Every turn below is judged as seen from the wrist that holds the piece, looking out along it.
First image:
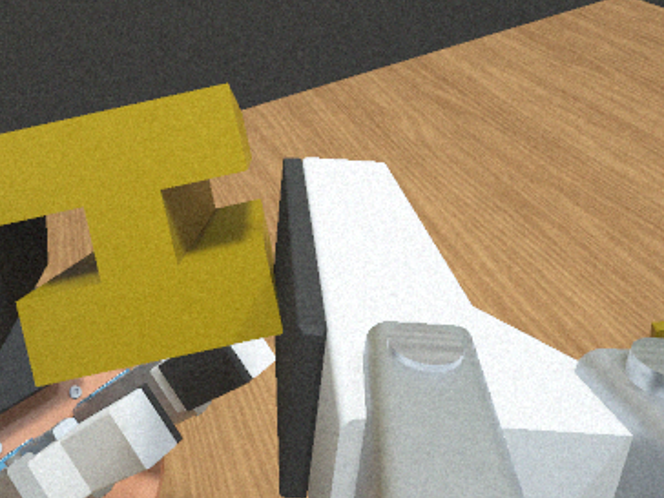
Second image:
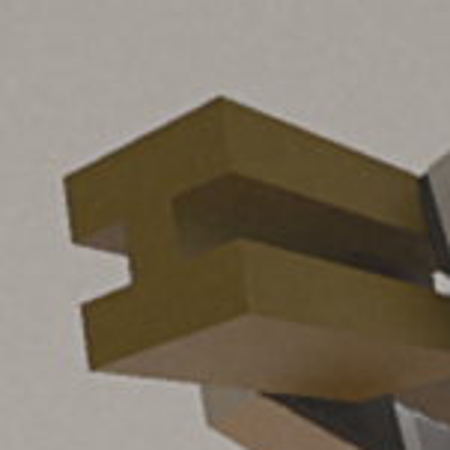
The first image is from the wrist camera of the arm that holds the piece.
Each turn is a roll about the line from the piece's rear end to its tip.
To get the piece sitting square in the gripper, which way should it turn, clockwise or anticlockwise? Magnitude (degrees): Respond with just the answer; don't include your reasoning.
clockwise, 16°

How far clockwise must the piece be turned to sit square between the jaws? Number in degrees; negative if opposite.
16
